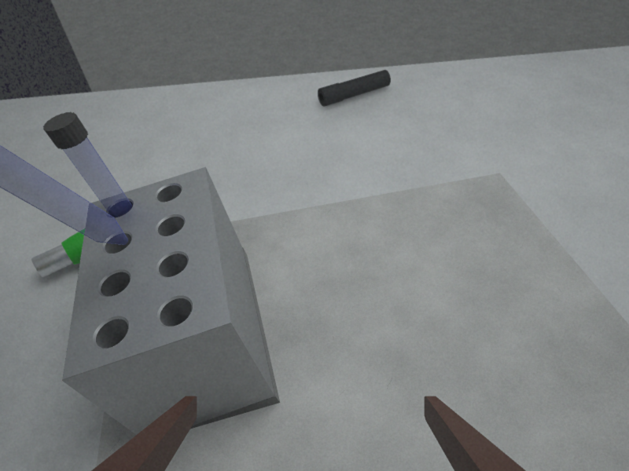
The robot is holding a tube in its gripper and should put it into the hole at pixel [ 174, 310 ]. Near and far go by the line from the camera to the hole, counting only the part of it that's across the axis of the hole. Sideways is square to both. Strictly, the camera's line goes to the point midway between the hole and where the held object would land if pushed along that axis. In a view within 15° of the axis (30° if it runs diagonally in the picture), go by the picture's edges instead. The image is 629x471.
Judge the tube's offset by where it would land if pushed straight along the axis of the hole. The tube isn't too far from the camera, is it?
Yes, it is.
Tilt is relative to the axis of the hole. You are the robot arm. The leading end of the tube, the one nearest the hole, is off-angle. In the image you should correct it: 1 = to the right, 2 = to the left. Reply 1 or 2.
2
